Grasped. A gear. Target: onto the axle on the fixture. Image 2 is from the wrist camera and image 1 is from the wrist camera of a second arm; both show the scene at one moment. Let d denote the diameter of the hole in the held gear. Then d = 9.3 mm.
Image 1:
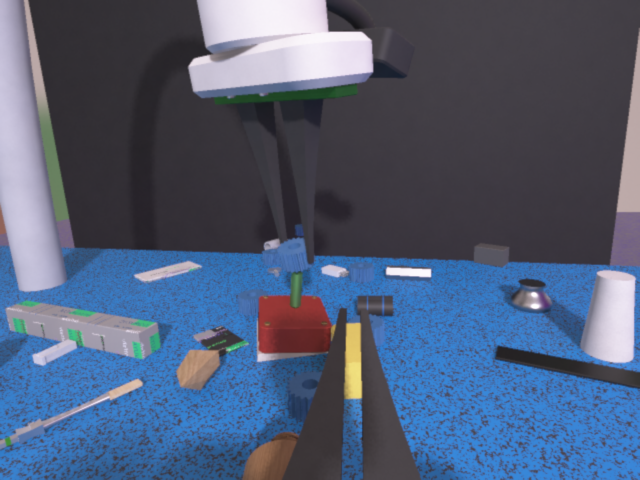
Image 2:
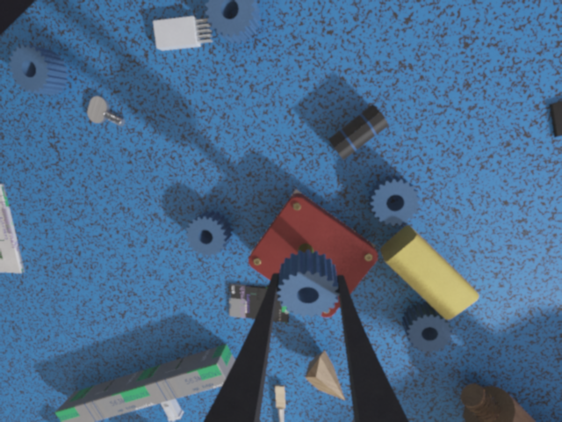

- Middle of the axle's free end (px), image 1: (297, 271)
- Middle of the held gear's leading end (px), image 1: (298, 262)
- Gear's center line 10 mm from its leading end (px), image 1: (295, 251)
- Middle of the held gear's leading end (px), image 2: (307, 272)
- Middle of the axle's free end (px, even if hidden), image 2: (305, 266)
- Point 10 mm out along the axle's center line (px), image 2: (304, 274)
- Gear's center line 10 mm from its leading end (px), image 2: (307, 288)
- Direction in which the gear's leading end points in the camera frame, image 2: [0.07, -0.49, 0.87]
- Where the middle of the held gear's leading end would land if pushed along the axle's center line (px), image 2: (307, 267)
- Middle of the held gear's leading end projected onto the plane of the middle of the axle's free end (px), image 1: (297, 271)
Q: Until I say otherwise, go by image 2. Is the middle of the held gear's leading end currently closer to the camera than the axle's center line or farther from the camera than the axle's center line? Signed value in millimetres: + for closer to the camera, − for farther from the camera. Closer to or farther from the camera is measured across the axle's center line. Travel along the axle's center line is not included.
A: -0.4
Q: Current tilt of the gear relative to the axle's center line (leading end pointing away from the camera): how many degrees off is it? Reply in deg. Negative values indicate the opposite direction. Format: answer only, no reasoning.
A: -20
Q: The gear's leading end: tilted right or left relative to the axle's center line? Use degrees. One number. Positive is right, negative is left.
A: -1
